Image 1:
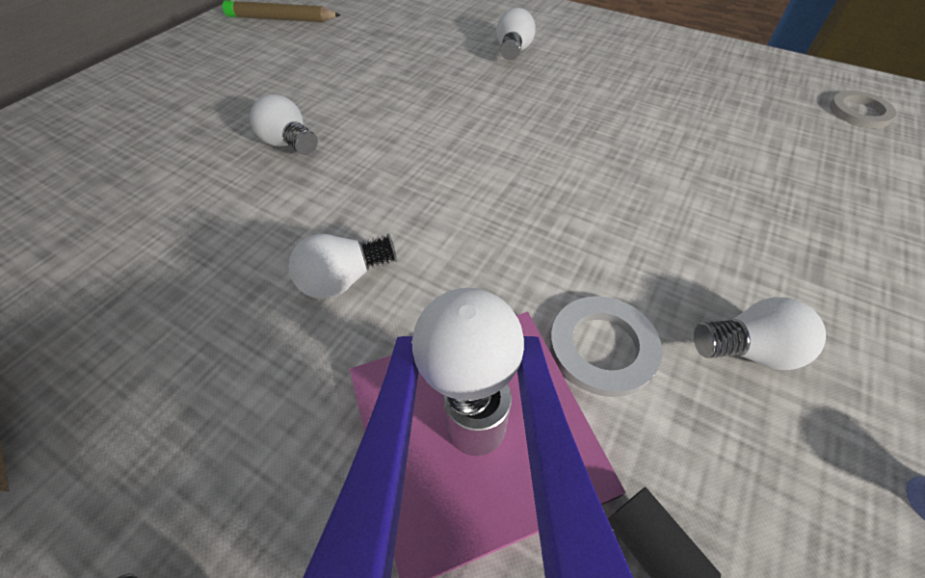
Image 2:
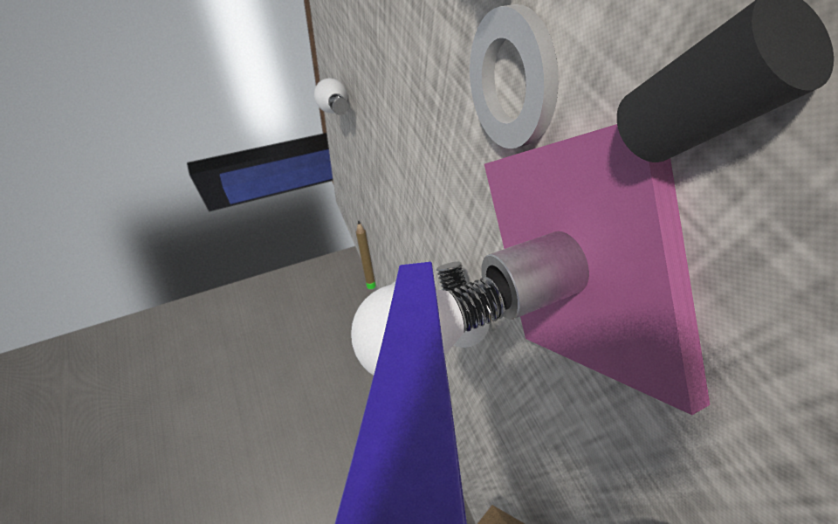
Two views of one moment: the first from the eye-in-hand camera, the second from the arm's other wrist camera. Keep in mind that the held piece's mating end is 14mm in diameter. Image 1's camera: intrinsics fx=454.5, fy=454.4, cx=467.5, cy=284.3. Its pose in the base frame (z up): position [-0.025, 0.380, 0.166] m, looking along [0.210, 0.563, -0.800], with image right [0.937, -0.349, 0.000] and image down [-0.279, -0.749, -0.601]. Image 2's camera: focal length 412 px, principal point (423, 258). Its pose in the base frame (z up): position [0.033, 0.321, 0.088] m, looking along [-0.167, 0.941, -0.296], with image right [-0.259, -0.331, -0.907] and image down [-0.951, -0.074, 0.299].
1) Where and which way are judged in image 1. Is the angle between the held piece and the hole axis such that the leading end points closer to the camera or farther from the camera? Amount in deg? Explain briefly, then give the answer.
Leading end at (468, 394)
30 mm back along its center line: (468, 344)
If it were straight, that would be at (468, 346)
The difference has a component of 1.5 px farther from the camera
At about 3.47 px/mm, that's 1.5 / 3.47 = 0.4 mm
Its back end leans asin(0.4 / 30) = 1° that way, so its leading end points closer to the camera
=> closer, 1°
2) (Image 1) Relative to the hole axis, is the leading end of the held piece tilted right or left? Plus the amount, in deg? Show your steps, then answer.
Leading end at (468, 394)
30 mm back along its center line: (468, 344)
If it were straight, that would be at (468, 346)
The difference has a component of 0.8 px left
At about 3.95 px/mm, that's 0.8 / 3.95 = 0.2 mm
Its back end leans asin(0.2 / 30) = 0° that way
=> 0°
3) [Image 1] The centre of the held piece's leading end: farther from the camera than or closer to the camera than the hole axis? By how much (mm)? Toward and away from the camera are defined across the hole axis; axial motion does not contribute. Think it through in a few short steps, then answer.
Image 1: leading end at (468, 394), hole at (477, 396)
Image 2: leading end at (493, 297), hole at (498, 287)
Let g be the gap along the axis, d the offset away from image 1's camera, and s the offset to the right in image 1
s ≈ -2.8 mm
In image 1 it looks 0.4 mm out along the axis: 0.39 g + 0.92 d + 0.02 s = 0.4
In image 2 it looks 2.5 mm out along the axis: 0.9 g + 0.33 d - 0.28 s = 2.5
Solving: g = 2.0 mm, d = -0.4 mm
=> closer, 0.4 mm
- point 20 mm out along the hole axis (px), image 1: (478, 366)
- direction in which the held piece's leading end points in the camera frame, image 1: [0.01, 0.61, 0.79]
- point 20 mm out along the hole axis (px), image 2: (440, 309)
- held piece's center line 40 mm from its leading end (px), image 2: (370, 343)
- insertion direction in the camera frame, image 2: [0.91, -0.30, 0.30]
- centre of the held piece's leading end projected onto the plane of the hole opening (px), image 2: (499, 295)
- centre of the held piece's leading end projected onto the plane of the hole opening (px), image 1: (468, 397)
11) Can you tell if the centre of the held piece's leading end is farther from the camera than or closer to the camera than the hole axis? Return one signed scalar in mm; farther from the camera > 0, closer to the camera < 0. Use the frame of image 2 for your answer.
1.5
